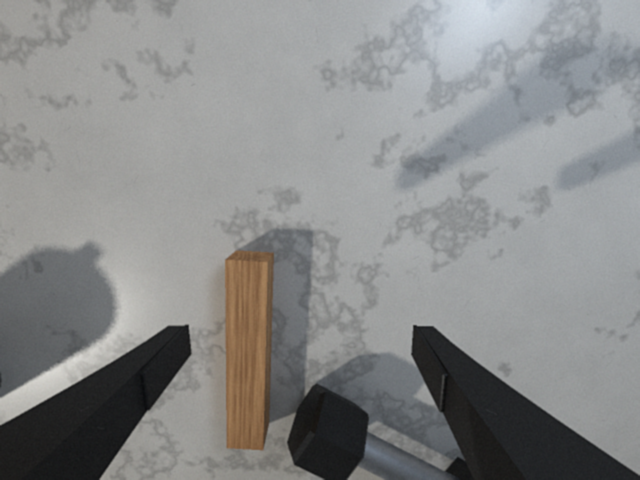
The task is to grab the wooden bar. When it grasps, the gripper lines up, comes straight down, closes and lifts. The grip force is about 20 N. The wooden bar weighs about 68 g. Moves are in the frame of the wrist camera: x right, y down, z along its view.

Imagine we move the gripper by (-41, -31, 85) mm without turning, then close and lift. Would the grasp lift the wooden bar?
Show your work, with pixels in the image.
Open fingertips: (185, 257) and (319, 257)
Their height above the table: 9 mm
Way in: clear.
The fingers overlap it by 17 mm from their tips.
Width at the pads: 28 mm
Once gripped, the pads press on it head-on.
Weight: about 68 g
Center of mass: (249, 351), 73 mm horizontally from the middle of where it's gripped
The pads can hold that.
Answer: Yes.

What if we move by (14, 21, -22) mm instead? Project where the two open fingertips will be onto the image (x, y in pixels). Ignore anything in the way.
(200, 416) and (468, 418)

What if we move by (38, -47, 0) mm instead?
(276, 232) and (498, 232)

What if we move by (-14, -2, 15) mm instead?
(176, 323) and (374, 324)
